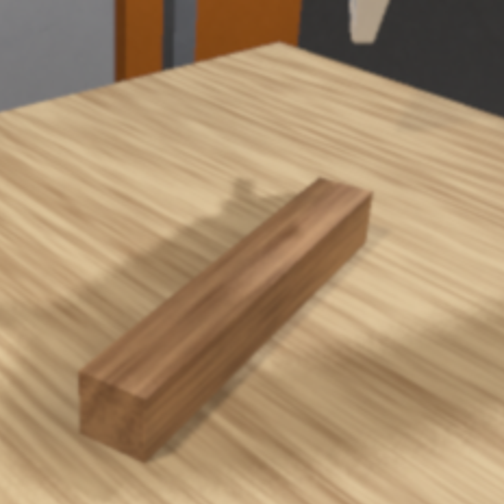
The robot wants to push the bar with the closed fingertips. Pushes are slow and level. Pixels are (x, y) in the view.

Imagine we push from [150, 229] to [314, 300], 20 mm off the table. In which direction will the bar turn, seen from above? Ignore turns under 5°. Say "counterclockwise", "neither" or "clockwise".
clockwise
